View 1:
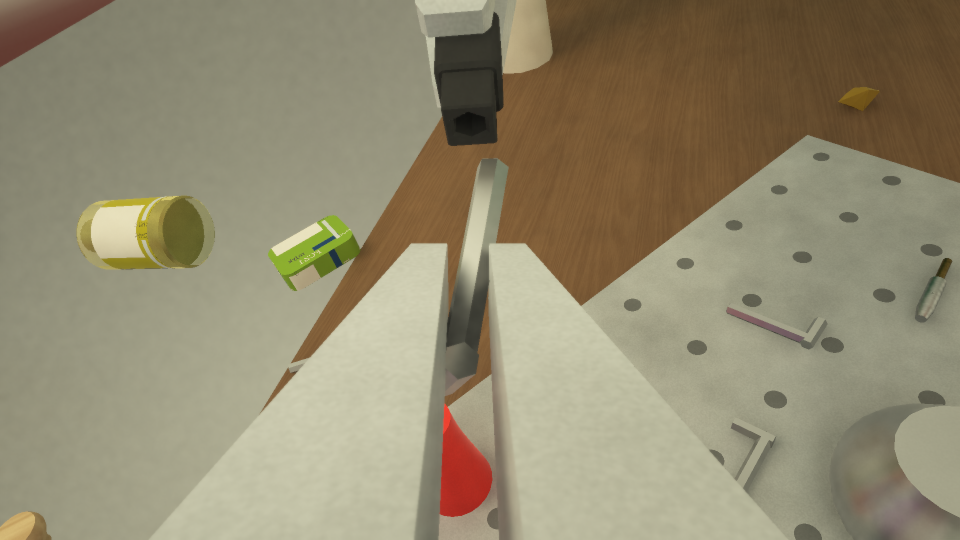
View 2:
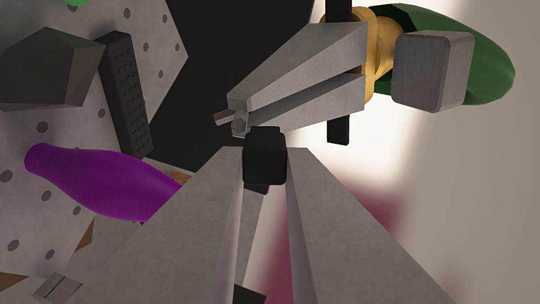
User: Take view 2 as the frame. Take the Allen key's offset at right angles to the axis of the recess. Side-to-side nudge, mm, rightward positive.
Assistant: 10 mm

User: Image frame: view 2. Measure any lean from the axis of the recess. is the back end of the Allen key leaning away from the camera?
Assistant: yes

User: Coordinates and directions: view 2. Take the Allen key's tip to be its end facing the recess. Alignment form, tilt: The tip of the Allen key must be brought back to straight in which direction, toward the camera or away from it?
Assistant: The tip must be brought back 10° away from the camera.

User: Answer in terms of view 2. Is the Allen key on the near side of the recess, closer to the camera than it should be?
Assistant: Yes

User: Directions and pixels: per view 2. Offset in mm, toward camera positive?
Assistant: 3 mm

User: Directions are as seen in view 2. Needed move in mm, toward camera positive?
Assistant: -3 mm
